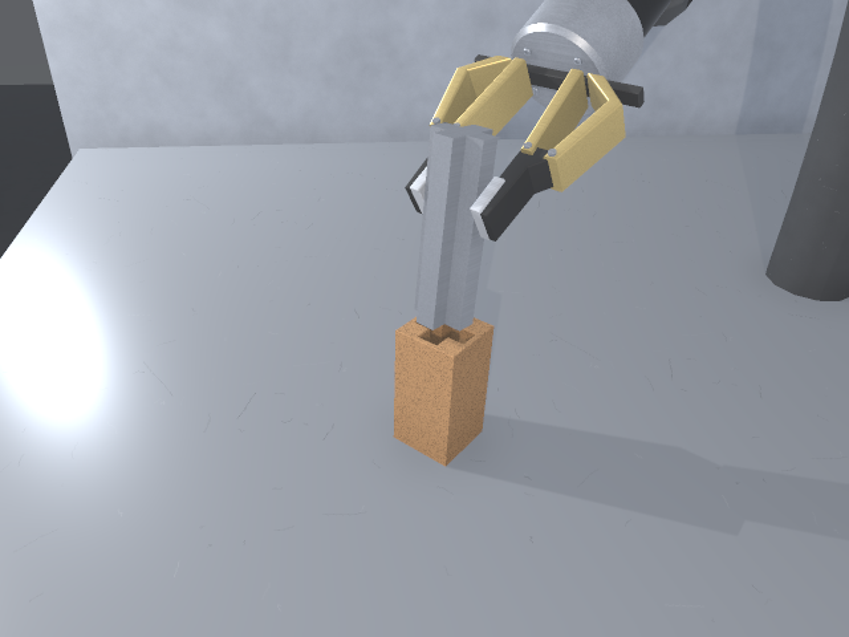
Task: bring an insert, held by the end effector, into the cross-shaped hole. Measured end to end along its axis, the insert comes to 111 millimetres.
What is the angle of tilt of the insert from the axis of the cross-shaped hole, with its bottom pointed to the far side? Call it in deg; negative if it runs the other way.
-4.3
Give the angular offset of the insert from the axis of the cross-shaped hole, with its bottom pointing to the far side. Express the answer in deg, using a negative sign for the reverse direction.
-4.3
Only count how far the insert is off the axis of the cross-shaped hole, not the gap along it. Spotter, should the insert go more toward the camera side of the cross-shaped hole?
Yes
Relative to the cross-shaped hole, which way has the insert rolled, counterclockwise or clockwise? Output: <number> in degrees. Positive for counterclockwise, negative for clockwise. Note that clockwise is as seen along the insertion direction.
-3.3
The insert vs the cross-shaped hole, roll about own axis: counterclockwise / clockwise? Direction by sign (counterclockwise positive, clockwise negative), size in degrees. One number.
-3.3
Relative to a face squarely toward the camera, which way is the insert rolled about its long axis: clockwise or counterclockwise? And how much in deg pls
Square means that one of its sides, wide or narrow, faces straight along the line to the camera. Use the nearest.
35.8 deg clockwise
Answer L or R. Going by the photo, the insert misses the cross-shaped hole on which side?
L
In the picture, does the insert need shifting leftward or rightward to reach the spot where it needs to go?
It needs shifting rightward.
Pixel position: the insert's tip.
(443, 316)
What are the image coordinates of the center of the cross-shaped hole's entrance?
(445, 327)
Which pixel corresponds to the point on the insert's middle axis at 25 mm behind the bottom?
(447, 279)
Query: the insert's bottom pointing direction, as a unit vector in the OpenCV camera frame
[-0.09, 0.87, 0.48]
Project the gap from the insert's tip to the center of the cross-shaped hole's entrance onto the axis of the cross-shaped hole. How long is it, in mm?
6 mm
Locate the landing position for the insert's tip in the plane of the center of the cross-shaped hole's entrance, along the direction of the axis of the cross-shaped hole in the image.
(442, 325)
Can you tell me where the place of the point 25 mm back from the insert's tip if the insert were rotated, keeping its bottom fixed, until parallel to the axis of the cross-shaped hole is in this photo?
(445, 280)
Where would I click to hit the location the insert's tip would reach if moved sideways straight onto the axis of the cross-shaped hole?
(445, 318)
